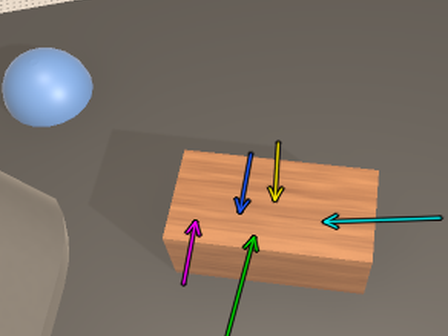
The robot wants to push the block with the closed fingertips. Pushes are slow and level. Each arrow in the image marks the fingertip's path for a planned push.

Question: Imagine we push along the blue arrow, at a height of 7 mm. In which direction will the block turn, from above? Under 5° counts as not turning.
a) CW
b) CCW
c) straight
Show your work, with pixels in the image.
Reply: The push goes from [250, 153] to [240, 211].
In the image, it goes mostly down.
The center of mass is at [274, 222]. Projected to the push's height, it's at [275, 232].
The push's line passes left of the center of mass.
Pushing down, left of the center of mass, turns it counterclockwise.
Answer: b
